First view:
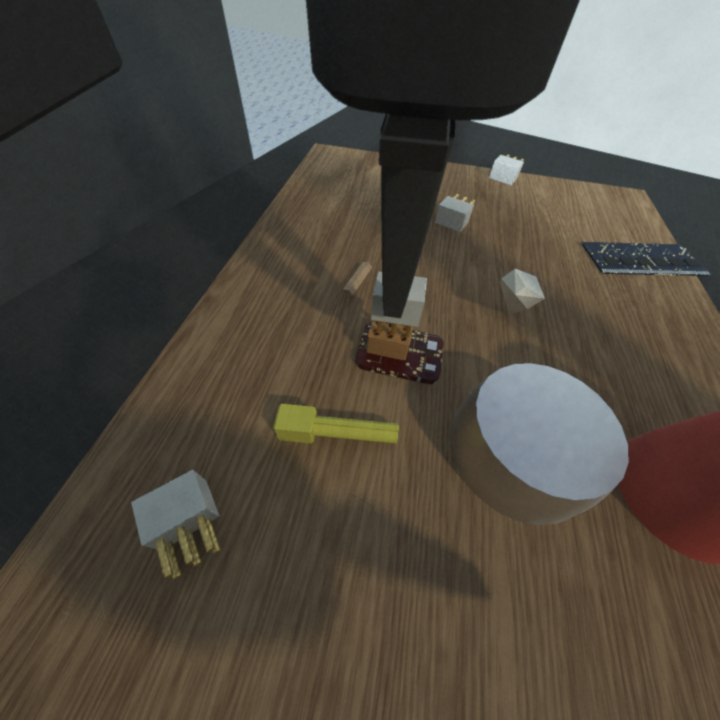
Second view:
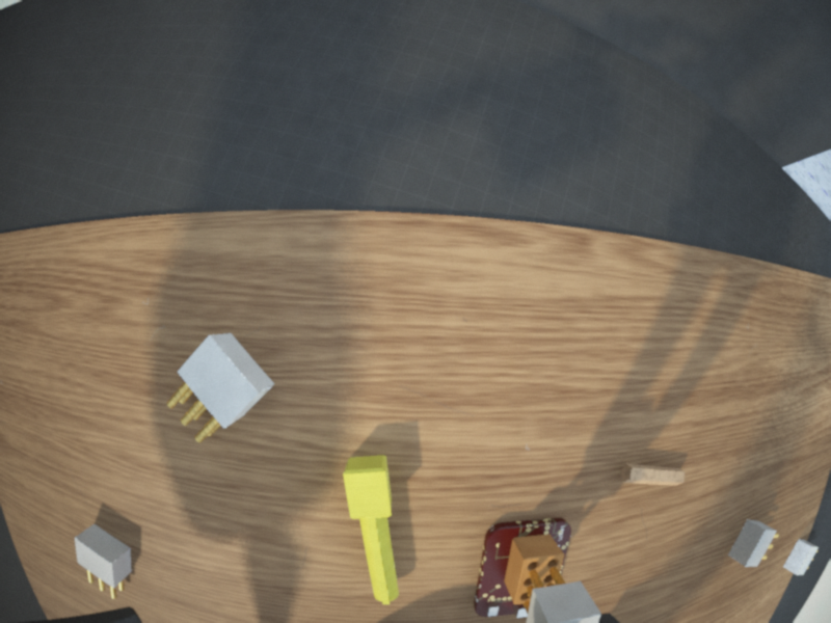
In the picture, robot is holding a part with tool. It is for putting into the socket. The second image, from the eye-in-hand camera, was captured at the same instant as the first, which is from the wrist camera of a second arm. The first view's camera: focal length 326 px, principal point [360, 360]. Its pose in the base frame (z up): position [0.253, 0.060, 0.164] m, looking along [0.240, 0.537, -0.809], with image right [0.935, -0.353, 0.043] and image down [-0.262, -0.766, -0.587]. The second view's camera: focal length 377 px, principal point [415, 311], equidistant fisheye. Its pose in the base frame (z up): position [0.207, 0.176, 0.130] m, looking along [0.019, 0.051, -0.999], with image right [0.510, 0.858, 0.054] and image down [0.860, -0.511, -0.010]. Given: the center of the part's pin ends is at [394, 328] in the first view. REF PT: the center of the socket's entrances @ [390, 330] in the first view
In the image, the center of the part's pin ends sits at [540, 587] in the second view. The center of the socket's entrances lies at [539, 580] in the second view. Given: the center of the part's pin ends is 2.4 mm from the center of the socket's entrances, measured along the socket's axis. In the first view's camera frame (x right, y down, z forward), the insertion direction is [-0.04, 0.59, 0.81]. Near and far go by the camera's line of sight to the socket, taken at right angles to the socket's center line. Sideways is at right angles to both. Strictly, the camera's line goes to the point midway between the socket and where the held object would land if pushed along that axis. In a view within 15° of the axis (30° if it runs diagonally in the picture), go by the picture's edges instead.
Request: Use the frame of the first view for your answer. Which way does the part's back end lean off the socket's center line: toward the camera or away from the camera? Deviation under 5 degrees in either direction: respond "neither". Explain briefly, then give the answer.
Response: Tip at [394, 328]
10 mm back along its center line: [395, 316]
If it were straight, that would be at [396, 316]
The difference has a component of 0.8 px toward the camera
At about 1.3 px/mm, that's 0.8 / 1.3 = 0.6 mm
Its back end leans asin(0.6 / 10) = 3° that way, so its tip points away from the camera
Final answer: neither
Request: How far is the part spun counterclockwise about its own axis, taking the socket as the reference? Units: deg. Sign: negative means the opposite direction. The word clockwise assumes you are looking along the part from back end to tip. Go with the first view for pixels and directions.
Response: 3
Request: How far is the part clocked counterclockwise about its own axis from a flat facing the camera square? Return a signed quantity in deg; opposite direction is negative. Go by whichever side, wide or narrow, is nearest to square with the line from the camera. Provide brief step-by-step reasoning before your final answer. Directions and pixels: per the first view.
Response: Across its tip, its midline runs from [378, 325] to [409, 330]
Square to the camera, that would run from [378, 325] to [409, 330]
So it's rolled about 0°
Final answer: 0
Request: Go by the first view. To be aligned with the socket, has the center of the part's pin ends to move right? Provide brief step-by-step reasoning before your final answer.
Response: Tip at [394, 328], socket at [390, 330]
Gap along the axis ≈ 2.4 mm
Pushed straight in, it lands at [393, 330]
Its miss has a component of 2.7 px right
Scale that way ≈ 1.71 px/mm
Offset = 2.7 / 1.71 = 1.6 mm
Final answer: No
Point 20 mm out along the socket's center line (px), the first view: [395, 305]
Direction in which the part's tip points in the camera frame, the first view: [-0.01, 0.54, 0.84]
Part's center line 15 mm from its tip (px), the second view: [551, 611]
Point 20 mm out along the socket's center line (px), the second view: [557, 613]
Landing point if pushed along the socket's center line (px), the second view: [538, 583]
